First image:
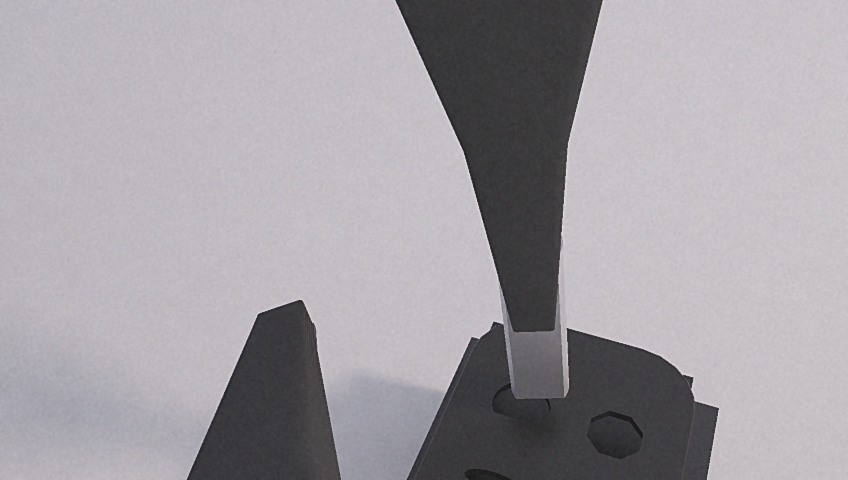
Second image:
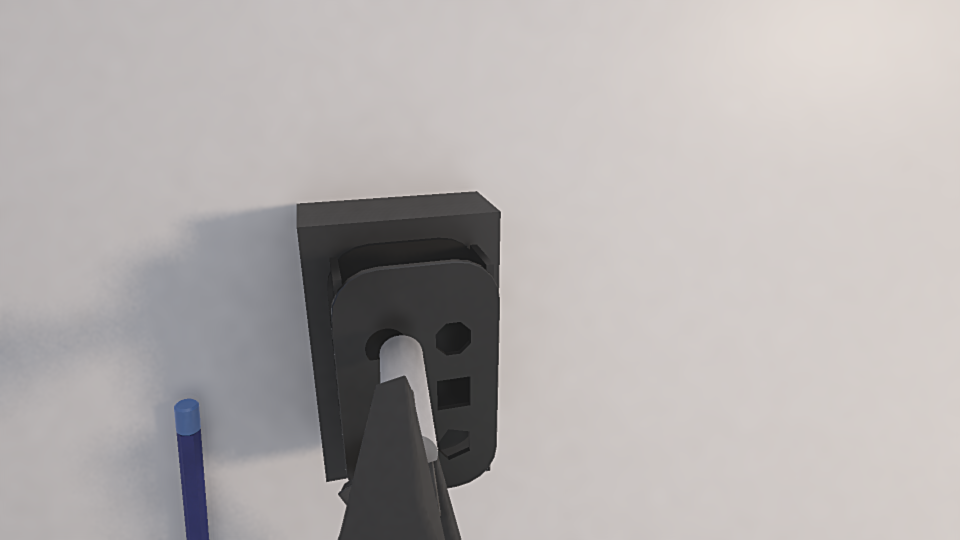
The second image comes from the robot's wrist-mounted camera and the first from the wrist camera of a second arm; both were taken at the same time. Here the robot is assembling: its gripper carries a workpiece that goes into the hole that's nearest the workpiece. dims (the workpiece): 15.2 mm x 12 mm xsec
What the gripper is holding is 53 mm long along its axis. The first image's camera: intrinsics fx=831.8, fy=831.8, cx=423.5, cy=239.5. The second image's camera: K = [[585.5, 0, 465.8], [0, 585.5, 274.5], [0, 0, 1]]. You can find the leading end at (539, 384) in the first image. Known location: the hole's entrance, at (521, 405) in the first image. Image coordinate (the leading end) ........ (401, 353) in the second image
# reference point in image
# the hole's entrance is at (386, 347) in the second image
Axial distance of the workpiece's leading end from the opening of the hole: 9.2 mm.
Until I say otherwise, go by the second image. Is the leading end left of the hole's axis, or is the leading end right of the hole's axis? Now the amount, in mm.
right, 4.4 mm
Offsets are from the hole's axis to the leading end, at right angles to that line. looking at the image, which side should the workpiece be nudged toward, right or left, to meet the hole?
left
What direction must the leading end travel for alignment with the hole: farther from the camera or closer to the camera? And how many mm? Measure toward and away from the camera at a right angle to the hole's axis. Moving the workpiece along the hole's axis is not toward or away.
farther, 0.9 mm
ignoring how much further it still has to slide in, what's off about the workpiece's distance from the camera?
it's too close
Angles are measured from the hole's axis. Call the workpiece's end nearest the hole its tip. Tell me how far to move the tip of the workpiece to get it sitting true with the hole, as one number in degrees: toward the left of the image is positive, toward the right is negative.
7°
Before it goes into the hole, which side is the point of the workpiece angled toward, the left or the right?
It's angled toward the right.
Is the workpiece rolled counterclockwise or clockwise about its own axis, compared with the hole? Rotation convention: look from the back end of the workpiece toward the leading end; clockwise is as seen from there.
counterclockwise
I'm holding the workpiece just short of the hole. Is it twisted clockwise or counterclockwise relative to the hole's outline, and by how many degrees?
Counterclockwise, 17 degrees.
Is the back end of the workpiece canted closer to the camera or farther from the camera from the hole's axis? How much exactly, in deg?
farther, 1°
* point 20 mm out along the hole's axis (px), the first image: (525, 360)
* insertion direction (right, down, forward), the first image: [0.02, 0.72, 0.69]
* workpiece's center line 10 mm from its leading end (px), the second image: (402, 369)
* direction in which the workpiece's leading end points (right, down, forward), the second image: [-0.15, -0.42, 0.90]
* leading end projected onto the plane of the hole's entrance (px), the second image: (397, 341)
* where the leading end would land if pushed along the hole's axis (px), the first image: (537, 404)
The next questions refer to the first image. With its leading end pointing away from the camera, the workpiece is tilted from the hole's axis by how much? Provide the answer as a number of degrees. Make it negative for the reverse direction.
1
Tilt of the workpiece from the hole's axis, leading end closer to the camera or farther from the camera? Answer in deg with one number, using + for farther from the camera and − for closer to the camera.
1
